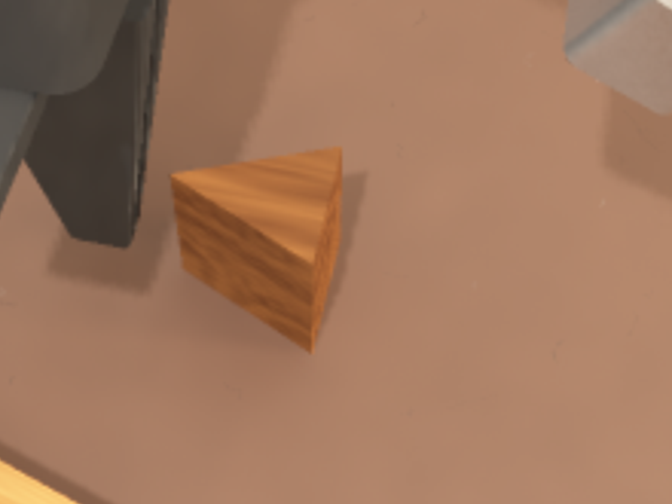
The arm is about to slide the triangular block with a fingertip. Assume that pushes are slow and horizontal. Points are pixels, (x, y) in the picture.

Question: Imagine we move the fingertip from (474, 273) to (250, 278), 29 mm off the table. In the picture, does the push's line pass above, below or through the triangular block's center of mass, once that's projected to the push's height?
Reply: Below it

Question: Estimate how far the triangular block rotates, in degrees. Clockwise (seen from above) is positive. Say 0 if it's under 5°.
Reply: 55
